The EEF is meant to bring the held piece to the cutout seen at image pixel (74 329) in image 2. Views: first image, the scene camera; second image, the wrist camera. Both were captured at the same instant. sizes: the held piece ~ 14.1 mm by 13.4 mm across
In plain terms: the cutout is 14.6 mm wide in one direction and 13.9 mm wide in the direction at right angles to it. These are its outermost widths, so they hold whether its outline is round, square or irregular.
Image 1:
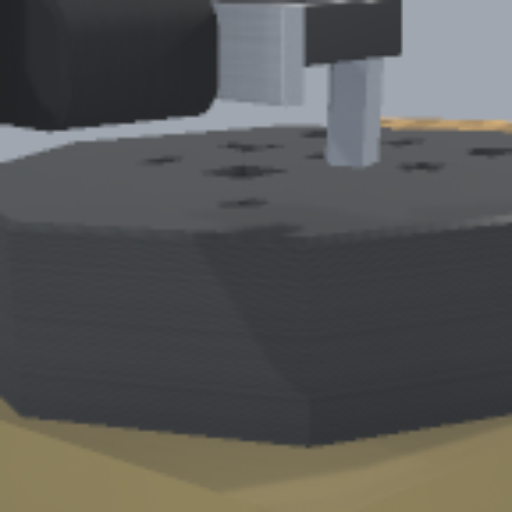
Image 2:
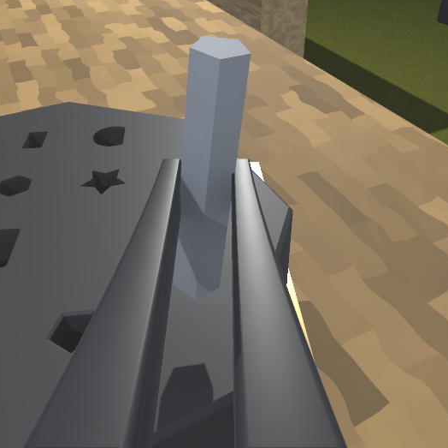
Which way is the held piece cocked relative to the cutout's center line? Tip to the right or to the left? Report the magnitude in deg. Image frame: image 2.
left, 5°
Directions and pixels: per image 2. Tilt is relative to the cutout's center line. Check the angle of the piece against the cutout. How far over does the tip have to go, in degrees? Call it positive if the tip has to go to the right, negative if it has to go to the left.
+5°
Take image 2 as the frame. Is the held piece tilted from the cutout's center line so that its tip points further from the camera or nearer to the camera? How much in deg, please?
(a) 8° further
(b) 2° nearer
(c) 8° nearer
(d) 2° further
d
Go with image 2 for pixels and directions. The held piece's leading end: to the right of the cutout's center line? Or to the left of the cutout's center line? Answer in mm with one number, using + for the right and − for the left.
39
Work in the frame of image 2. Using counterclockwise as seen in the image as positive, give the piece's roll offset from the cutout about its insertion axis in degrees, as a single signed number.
-6
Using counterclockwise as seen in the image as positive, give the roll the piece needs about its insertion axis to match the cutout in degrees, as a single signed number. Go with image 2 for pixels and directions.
6
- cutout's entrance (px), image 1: [242, 202]
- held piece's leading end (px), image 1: [350, 161]
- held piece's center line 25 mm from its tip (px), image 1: [354, 66]
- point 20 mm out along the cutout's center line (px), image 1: [240, 131]
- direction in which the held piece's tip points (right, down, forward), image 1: [-0.03, 0.94, 0.34]
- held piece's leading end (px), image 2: [196, 280]
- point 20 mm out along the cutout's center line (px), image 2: [64, 283]
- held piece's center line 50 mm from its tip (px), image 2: [210, 144]
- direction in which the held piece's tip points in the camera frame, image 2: [-0.10, 0.86, 0.49]
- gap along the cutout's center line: 15 mm
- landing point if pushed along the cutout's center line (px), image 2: [198, 313]
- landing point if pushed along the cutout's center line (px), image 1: [350, 217]
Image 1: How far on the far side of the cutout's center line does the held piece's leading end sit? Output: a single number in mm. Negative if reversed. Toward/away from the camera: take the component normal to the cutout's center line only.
-25
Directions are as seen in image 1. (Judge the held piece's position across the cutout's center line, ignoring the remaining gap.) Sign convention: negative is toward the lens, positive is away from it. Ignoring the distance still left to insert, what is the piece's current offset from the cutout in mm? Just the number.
-25
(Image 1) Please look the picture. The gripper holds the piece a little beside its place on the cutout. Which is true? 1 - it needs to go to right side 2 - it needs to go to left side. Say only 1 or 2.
2
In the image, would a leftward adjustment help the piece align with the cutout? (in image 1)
Yes
